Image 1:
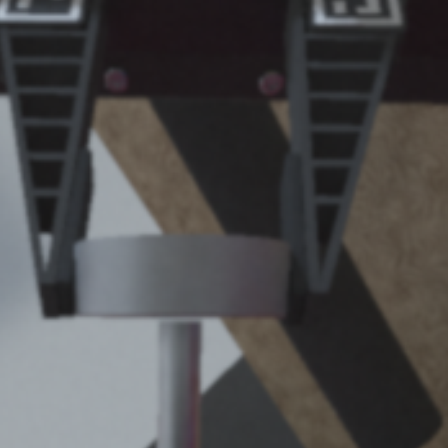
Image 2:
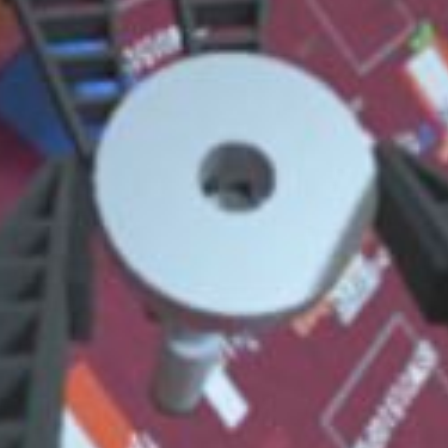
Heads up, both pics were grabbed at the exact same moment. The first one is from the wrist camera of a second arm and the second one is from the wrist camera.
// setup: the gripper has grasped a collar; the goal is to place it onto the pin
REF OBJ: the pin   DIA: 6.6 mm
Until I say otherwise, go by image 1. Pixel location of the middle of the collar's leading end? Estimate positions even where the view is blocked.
(180, 317)

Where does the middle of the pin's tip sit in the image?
(180, 321)

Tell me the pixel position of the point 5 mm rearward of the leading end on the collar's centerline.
(181, 282)

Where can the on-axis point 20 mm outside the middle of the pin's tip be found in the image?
(183, 175)

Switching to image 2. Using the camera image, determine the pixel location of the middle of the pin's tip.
(228, 216)

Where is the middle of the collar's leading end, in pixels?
(228, 209)

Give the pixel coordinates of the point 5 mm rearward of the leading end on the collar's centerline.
(232, 193)

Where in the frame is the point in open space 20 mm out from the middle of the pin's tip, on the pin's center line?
(248, 147)

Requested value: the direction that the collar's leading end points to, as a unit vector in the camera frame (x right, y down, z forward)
[-0.07, 0.39, 0.92]

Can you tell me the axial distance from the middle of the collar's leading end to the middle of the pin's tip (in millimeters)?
0.5 mm

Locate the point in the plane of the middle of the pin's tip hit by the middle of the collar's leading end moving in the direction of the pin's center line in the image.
(227, 210)

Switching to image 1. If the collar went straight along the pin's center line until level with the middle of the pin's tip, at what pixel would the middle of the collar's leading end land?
(180, 321)

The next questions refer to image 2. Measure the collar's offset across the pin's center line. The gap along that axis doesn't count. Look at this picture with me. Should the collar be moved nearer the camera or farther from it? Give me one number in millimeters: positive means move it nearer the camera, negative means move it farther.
+0.8 mm

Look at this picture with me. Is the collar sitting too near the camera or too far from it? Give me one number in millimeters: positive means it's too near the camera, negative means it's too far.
-0.8 mm
